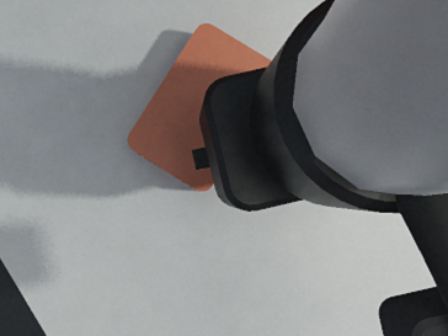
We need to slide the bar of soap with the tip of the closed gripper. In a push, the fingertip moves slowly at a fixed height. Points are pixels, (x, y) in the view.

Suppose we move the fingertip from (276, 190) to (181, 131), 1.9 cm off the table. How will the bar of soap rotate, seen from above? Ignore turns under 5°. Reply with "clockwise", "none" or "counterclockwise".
clockwise
